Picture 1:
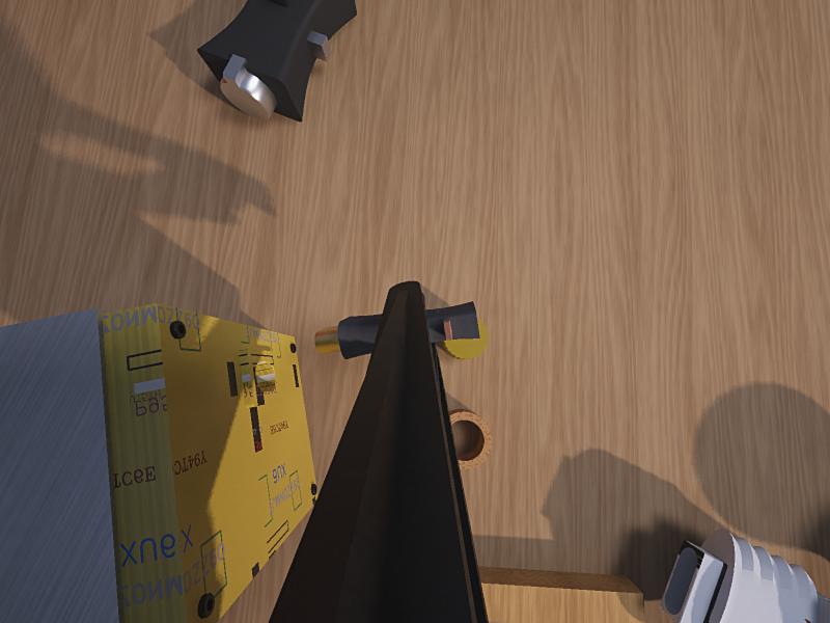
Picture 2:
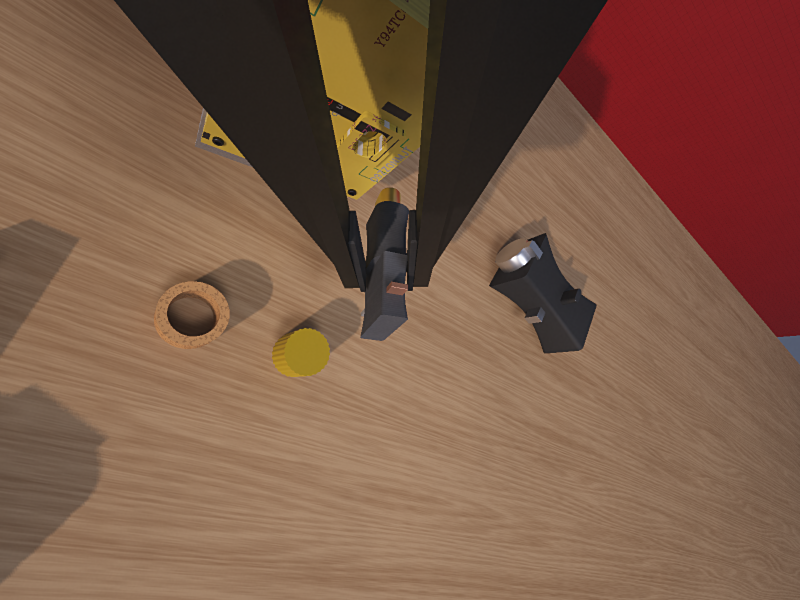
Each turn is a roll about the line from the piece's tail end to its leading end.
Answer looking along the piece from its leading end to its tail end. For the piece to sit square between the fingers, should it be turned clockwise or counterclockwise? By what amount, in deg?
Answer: clockwise, 20°
